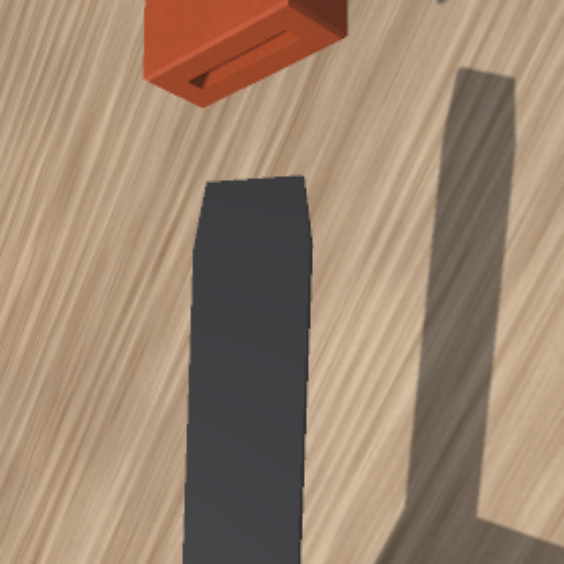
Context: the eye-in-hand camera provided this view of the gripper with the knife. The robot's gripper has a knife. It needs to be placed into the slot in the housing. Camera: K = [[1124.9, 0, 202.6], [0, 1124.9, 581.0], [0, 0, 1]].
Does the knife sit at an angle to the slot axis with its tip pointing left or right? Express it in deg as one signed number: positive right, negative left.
1

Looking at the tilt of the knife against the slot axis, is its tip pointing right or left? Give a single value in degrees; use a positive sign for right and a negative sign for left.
1

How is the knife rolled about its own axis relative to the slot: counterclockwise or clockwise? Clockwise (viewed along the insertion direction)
clockwise

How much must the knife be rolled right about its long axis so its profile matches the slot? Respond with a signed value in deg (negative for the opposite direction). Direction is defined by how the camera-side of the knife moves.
-27

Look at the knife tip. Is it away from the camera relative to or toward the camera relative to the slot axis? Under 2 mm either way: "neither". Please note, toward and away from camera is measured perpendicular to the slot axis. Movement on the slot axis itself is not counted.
away

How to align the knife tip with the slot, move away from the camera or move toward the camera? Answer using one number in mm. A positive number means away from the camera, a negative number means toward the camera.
-7.0

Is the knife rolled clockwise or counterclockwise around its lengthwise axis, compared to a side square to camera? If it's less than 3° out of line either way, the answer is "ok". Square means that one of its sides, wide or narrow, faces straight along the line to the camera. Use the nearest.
counterclockwise

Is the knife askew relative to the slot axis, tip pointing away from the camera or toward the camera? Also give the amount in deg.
toward, 6°

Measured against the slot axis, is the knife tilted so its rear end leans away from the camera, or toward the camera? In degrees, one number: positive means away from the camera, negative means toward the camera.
6
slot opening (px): (241, 61)
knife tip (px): (254, 179)
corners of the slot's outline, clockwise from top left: (186, 81), (285, 29), (300, 39), (202, 89)
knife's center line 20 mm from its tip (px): (248, 348)
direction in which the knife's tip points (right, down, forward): [0.03, -1.00, -0.04]
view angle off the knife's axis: 73°
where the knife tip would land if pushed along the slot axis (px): (256, 92)
